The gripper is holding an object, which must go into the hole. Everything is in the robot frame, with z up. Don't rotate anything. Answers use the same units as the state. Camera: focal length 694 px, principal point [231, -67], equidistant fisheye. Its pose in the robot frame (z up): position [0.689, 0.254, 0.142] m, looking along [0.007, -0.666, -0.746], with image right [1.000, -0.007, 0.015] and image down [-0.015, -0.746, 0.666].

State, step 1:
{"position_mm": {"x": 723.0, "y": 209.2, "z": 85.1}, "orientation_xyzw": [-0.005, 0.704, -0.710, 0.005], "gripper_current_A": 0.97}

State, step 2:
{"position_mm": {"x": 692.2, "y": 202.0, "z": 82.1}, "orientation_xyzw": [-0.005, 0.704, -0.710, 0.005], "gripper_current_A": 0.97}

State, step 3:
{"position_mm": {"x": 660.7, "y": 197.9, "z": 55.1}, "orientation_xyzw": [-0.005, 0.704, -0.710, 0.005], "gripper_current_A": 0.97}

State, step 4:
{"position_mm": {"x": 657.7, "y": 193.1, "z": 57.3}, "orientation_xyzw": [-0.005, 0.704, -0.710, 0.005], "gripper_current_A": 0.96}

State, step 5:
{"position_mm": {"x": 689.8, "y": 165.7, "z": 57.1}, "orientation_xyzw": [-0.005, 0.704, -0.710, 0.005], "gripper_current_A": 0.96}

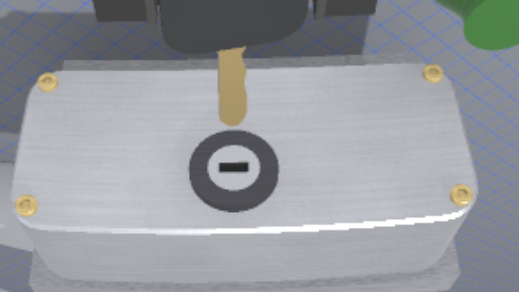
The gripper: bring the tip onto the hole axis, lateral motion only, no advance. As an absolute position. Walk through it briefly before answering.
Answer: Now at {"x": 689.8, "y": 165.7, "z": 57.1}
Move by {"x": -0.2, "y": 0.0, "z": 3.7}
x: 689.8 - 0.2 = 689.6
y: 165.7 + 0.0 = 165.7
z: 57.1 + 3.7 = 60.8
So: {"x": 689.6, "y": 165.7, "z": 60.8}

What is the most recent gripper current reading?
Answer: 0.96 A

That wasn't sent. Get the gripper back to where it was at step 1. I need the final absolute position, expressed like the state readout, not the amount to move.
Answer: {"x": 723.0, "y": 209.2, "z": 85.1}
